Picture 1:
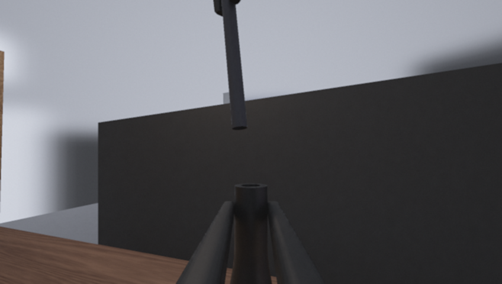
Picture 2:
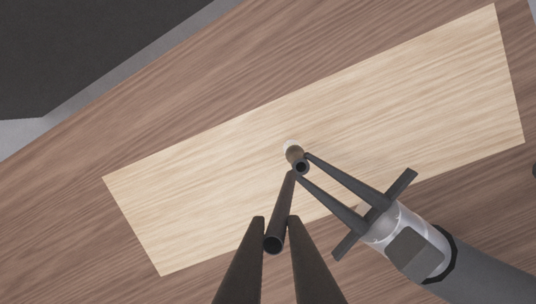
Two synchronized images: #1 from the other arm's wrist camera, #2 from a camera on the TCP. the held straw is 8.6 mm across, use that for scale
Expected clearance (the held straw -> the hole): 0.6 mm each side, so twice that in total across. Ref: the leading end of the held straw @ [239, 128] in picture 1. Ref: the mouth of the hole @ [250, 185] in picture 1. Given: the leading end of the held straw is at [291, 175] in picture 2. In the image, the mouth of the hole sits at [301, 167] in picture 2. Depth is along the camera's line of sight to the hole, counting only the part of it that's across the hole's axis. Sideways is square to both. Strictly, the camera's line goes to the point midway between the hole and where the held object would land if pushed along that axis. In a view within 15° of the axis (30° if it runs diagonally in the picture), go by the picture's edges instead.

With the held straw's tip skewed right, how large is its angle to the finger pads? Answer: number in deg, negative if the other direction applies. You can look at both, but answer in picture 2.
8.7
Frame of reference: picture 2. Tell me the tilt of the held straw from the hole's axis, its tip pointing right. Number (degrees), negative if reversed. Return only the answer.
8.2
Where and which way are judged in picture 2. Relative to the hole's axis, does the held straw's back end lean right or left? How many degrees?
8.2 deg left
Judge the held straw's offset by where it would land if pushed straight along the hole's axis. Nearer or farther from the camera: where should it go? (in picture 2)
farther
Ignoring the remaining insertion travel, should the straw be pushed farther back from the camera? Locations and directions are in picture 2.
Yes.
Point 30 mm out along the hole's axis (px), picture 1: [250, 126]
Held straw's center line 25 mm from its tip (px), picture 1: [236, 86]
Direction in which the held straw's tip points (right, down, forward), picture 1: [0.10, 0.98, -0.18]
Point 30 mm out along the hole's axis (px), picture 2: [305, 176]
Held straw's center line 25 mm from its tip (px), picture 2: [288, 185]
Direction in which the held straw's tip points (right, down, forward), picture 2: [0.17, -0.19, 0.97]
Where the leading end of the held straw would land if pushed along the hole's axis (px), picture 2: [288, 166]
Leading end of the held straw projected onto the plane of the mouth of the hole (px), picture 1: [239, 183]
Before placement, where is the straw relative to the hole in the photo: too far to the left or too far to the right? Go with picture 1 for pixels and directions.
It's too far to the left.
